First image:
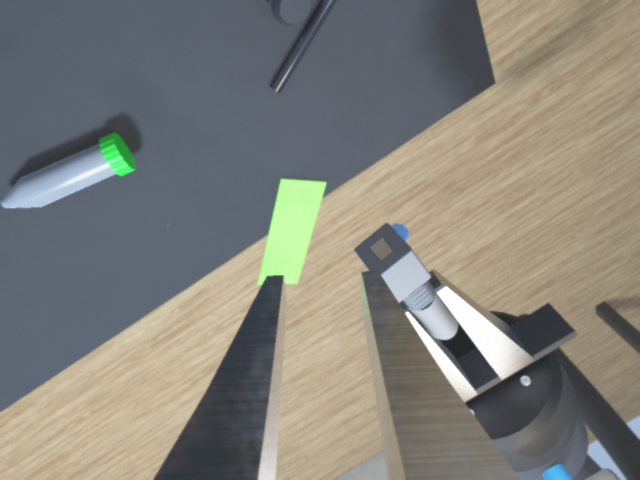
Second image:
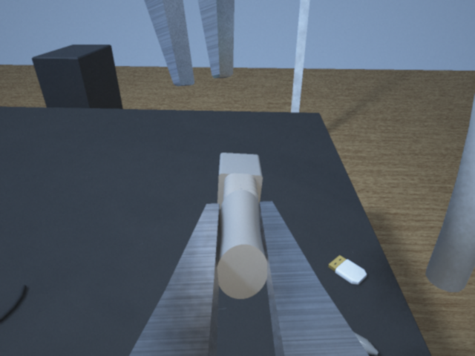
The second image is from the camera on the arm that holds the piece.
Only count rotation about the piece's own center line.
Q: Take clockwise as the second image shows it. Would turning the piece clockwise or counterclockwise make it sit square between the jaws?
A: counterclockwise

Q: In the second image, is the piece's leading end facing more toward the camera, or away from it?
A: away

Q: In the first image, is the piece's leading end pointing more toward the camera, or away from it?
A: toward
